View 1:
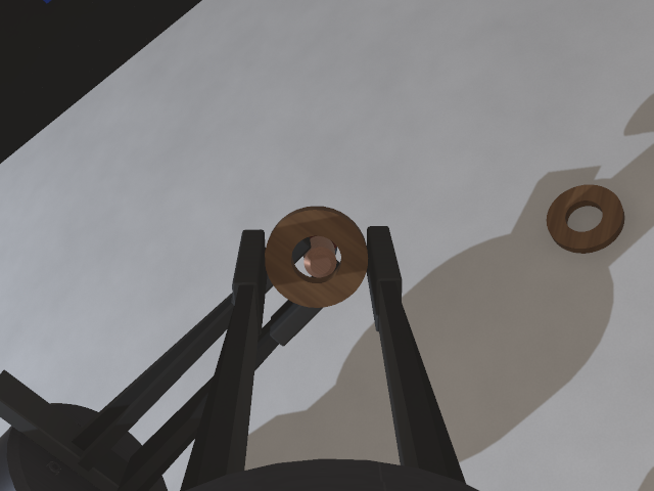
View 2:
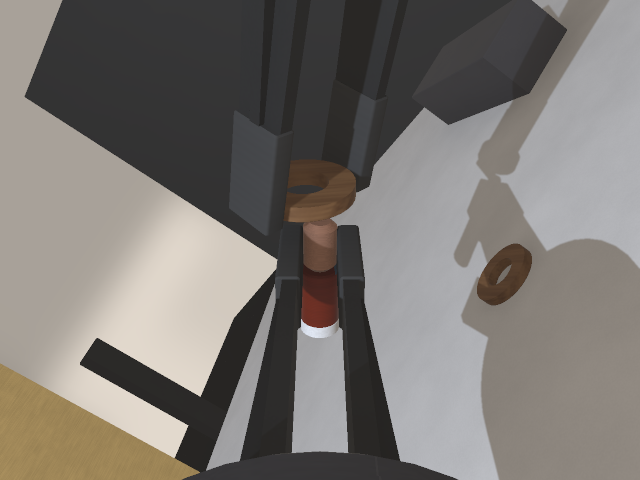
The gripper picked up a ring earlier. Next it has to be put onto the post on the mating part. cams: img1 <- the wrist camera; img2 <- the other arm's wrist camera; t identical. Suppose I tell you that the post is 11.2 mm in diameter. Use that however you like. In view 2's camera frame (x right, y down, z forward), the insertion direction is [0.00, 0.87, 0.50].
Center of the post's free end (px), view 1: (320, 264)
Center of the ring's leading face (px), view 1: (316, 254)
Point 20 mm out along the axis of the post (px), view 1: (322, 285)
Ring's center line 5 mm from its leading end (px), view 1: (316, 259)
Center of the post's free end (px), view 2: (320, 220)
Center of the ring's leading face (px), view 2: (304, 196)
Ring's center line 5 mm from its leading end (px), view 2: (303, 182)
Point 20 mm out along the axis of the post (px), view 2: (320, 163)
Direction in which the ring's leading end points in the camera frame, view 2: [0.03, 0.84, 0.54]
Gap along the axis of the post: 7.1 mm
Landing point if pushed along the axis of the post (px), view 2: (304, 215)
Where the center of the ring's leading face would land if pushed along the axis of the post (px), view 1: (316, 248)

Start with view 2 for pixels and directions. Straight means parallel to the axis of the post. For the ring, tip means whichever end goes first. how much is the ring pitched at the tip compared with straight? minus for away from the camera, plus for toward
-2.6°

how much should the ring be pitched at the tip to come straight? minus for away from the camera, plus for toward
+2.6°

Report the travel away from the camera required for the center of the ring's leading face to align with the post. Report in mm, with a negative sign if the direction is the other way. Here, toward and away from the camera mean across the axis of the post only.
-3.2

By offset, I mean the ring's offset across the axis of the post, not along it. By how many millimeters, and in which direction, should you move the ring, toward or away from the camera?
3.2 mm toward the camera

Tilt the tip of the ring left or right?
Left

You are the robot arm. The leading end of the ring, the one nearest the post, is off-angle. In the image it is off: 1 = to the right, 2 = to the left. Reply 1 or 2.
1

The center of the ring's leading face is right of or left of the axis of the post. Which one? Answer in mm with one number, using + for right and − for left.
-5.0

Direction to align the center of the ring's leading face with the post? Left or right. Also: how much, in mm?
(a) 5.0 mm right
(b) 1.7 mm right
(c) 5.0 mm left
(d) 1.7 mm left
a

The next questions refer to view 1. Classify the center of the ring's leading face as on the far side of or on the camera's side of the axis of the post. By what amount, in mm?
5.9 mm to the camera's side
